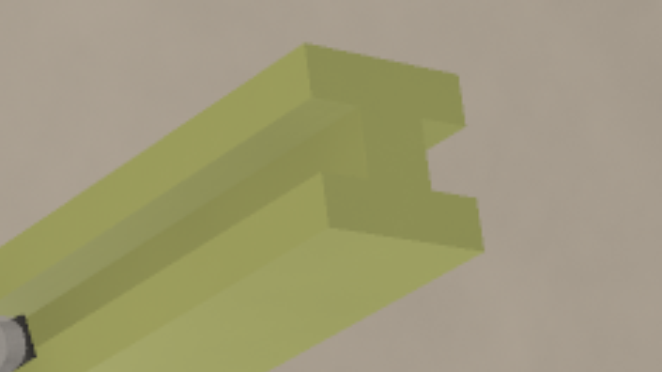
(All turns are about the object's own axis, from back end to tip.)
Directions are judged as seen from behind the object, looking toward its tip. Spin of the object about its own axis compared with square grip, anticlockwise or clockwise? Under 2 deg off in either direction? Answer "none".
Anticlockwise

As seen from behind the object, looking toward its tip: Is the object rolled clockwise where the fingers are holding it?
No
